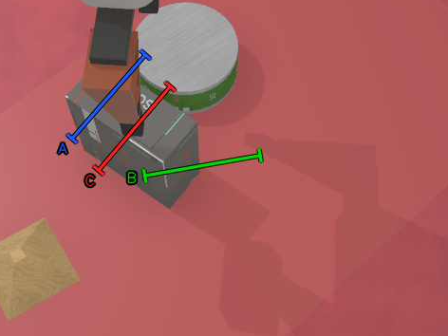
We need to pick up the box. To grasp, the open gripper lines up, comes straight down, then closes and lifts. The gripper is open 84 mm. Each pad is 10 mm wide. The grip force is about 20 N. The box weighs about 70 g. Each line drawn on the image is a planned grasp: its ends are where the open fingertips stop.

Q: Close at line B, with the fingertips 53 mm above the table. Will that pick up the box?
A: No.
